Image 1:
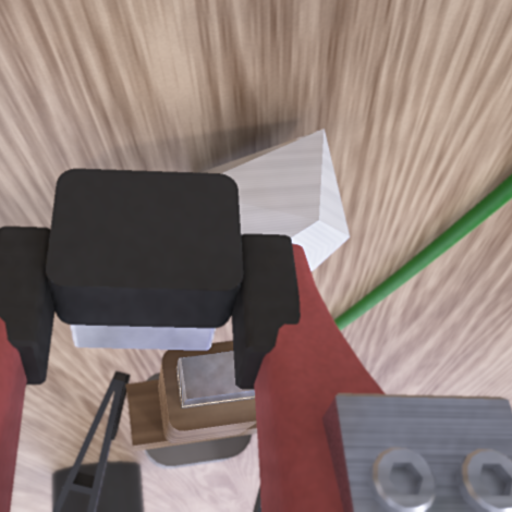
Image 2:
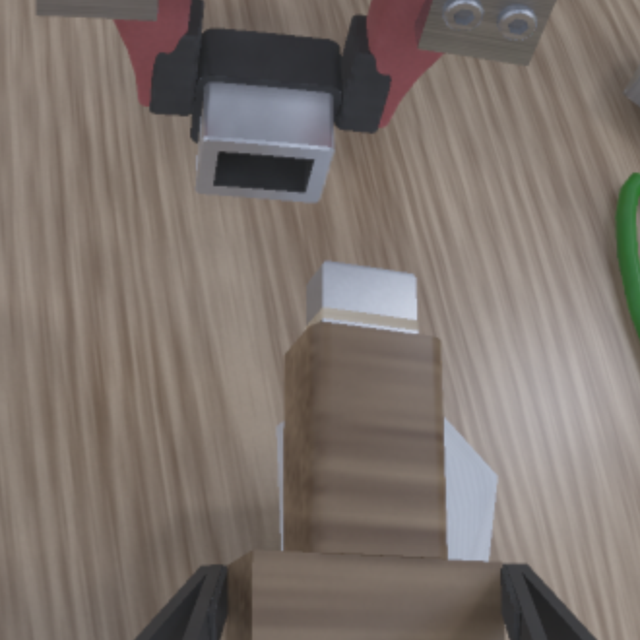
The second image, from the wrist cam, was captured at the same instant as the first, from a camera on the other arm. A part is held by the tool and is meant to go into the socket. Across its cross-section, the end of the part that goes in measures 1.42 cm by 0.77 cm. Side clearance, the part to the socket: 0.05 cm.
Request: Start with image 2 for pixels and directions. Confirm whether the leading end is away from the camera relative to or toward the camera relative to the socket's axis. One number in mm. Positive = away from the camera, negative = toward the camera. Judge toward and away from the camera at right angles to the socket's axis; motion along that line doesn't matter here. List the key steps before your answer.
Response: Image 2: leading end at [360, 277], socket at [263, 172]
Image 1: leading end at [220, 373], socket at [143, 306]
Let g be the gap along the axis, d the offset away from image 2's camera, and s the offset to the right in image 2
s ≈ 14.6 mm
In image 2 it looks 15.2 mm out along the axis: 0.77 g + 0.64 d - 0.04 s = 15.2
In image 1 it looks 11.7 mm out along the axis: 0.41 g - 0.9 d + 0.16 s = 11.7
Solving: g = 21.1 mm, d = -0.8 mm
=> -0.8

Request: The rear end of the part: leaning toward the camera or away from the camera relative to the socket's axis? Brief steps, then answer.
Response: If it were straight, the part would be seen about 56° from end-on
It's seen about 65° from end-on
Its rear end leans 65 - 56 = 9° away from the camera, so its leading end points toward the camera
=> away

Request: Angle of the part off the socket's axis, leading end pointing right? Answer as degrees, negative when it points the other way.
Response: 1

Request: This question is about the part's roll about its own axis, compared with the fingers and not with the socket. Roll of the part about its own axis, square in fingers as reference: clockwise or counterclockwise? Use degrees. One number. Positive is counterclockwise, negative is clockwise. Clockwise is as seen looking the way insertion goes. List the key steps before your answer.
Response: Across its leading end, its midline runs from [317, 270] to [403, 283]
Square in the fingers, that would run from [314, 277] to [406, 276]
So it's rolled about 21° clockwise
=> -21

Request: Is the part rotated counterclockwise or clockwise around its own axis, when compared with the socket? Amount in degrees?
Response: clockwise, 9°

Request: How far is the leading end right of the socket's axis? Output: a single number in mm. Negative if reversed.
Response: 14.6

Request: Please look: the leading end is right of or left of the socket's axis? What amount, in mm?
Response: right, 14.6 mm

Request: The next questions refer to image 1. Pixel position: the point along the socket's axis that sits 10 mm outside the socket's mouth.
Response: [143, 330]

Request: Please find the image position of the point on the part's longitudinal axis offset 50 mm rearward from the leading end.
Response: [198, 408]

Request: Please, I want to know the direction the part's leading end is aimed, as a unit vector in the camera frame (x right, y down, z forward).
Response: [0.05, -0.40, -0.91]

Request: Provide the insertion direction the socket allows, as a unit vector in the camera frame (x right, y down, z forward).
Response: [0.06, -0.54, -0.84]

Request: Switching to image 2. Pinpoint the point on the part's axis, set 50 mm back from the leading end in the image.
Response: [364, 620]

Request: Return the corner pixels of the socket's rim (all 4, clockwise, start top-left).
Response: [218, 151], [314, 159], [305, 193], [213, 185]

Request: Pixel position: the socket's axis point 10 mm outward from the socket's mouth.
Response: [262, 222]

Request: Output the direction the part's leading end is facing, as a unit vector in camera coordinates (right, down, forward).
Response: [-0.01, -0.98, 0.21]

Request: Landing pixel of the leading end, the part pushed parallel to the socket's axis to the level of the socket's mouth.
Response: [355, 167]

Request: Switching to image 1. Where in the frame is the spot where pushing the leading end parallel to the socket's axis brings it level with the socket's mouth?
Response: [236, 328]

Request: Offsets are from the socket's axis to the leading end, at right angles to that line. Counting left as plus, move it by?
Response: 14.6 mm

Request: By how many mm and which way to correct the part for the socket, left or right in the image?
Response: 14.6 mm left

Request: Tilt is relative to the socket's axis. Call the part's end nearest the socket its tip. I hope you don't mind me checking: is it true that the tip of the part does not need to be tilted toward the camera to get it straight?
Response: Yes

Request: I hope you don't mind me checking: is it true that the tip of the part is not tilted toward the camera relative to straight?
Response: No
